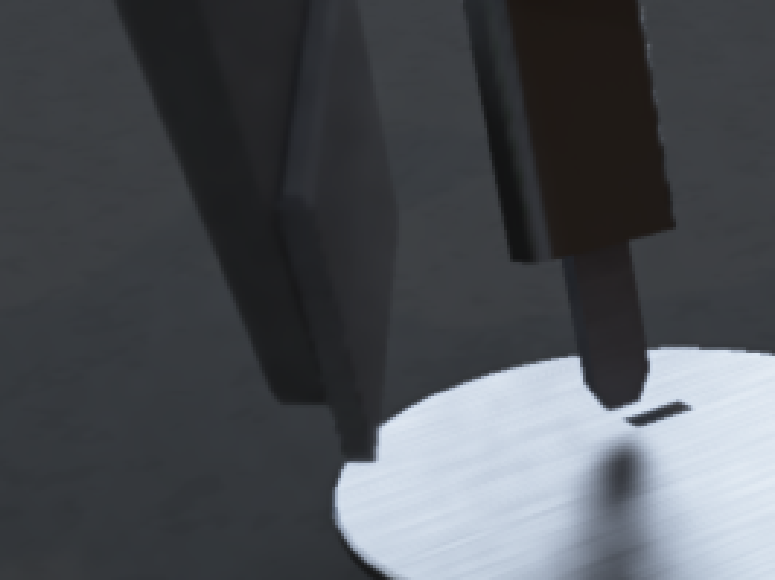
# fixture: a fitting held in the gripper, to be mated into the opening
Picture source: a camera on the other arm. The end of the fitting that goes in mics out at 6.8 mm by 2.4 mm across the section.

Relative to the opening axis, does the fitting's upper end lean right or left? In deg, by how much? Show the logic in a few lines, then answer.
Bottom at (622, 405)
30 mm back along its center line: (572, 114)
If it were straight, that would be at (603, 118)
The difference has a component of 32.0 px left
At about 10.27 px/mm, that's 32.0 / 10.27 = 3.1 mm
Its upper end leans asin(3.1 / 30) = 6° that way, so its bottom points right
So: Left, 6°

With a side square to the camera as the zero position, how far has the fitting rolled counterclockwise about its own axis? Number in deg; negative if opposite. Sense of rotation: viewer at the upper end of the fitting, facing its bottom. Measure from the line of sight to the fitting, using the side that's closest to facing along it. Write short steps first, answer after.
Across its bottom, its midline runs from (607, 410) to (636, 401)
Square to the camera, that would run from (605, 408) to (639, 402)
So it's rolled about 31° counterclockwise
So: 31

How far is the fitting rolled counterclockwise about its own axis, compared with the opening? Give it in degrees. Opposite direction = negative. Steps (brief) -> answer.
Across its bottom, its midline runs from (607, 410) to (636, 401)
Matched to the opening, that would run from (607, 410) to (636, 401)
So it's rolled about 0°
So: 0

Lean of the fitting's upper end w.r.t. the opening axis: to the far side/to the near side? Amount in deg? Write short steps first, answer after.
If it were straight, the fitting would be seen about 67° from end-on
It's seen about 77° from end-on
Its upper end leans 77 - 67 = 10° to the far side, so its bottom points to the near side
So: Far side, 10°
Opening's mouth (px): (658, 413)
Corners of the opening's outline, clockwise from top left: (622, 419), (678, 400), (694, 408), (638, 427)
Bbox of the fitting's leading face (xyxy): [604, 400, 639, 411]
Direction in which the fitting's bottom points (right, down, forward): [0.16, 0.95, 0.27]
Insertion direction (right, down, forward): [0.05, 0.90, 0.43]
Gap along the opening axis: 2.2 mm
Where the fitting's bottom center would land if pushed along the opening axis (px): (623, 425)
